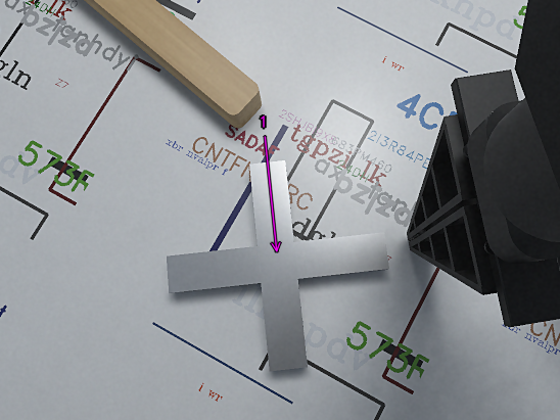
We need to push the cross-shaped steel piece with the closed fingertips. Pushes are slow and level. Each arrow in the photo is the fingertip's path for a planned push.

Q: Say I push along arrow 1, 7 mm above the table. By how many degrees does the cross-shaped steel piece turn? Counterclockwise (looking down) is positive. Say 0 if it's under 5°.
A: 0
